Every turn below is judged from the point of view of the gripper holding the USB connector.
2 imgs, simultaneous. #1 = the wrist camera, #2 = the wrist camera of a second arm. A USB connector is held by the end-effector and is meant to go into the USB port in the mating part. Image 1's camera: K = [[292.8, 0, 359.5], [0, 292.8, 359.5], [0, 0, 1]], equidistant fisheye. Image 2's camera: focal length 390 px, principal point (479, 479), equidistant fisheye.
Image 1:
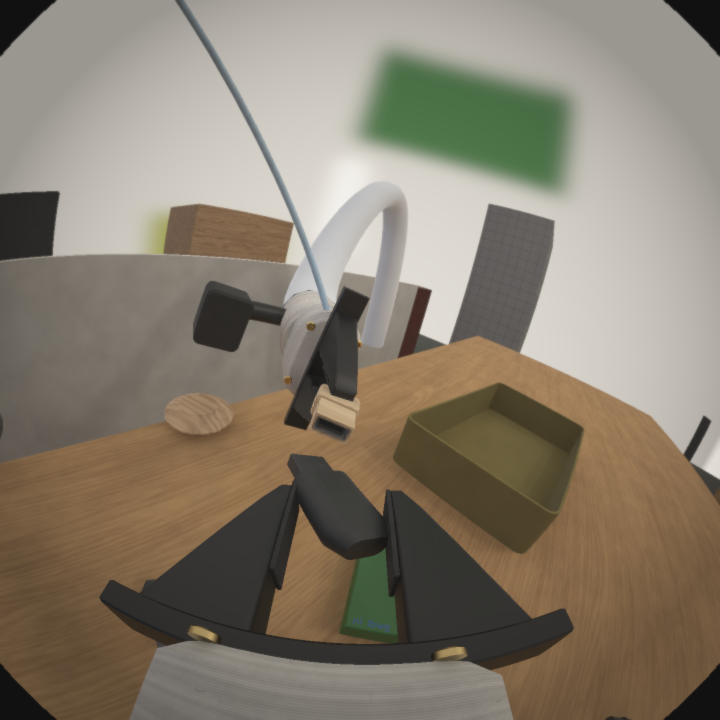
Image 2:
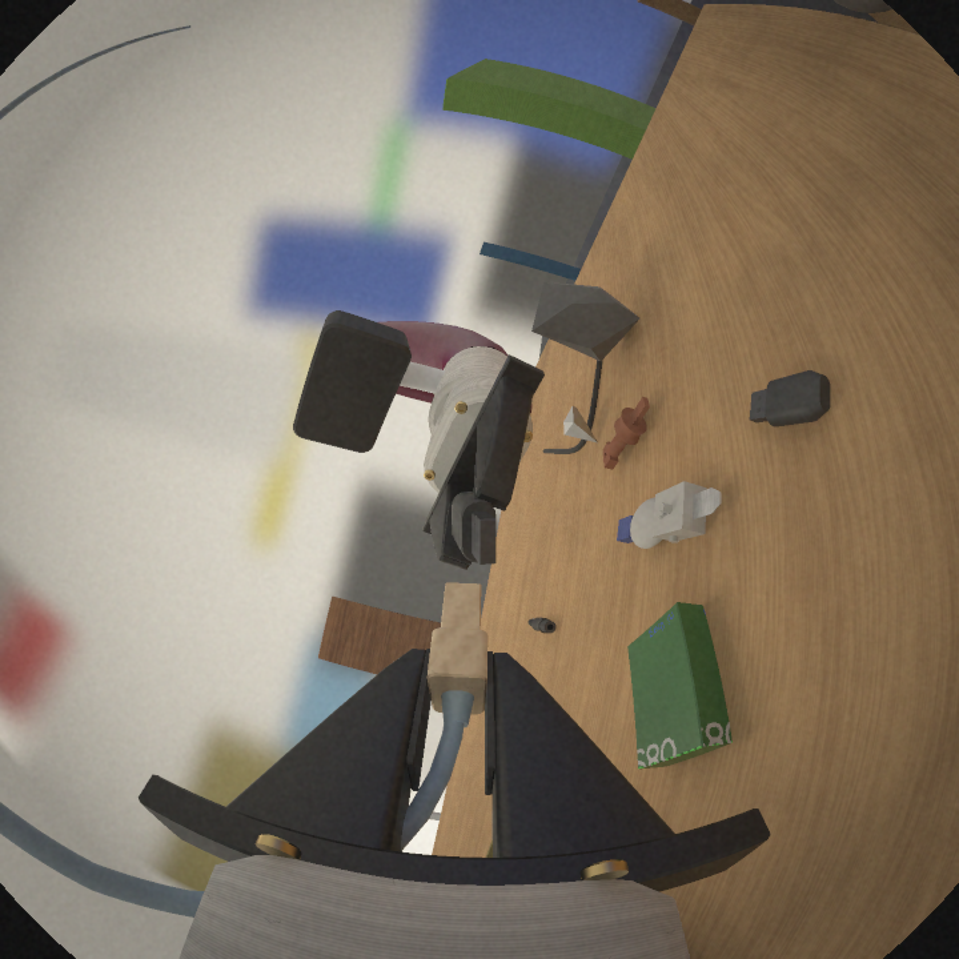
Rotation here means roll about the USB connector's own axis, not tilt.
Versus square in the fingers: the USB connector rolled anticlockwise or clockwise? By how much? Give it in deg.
clockwise, 22 deg

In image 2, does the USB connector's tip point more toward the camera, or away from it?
toward
